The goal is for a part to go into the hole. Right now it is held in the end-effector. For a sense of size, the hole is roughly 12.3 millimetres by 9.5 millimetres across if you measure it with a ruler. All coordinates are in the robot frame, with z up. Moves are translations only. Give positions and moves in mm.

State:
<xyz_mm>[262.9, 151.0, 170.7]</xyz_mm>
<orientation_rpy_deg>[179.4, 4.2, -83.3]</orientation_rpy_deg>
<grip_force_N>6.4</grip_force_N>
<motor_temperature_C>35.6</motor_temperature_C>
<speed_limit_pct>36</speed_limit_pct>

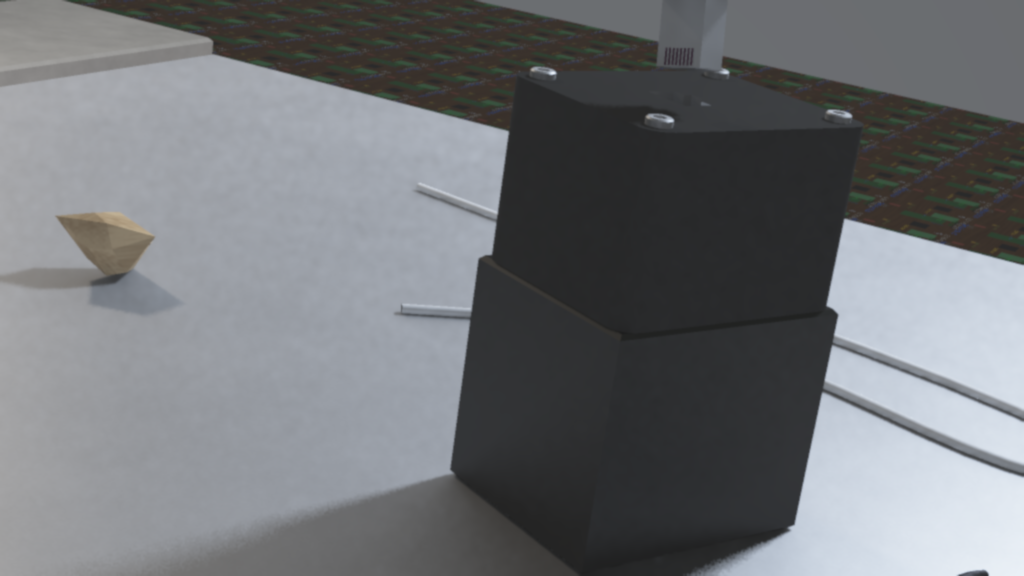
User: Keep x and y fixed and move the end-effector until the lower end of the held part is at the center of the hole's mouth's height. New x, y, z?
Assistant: [262.9, 151.0, 162.1]
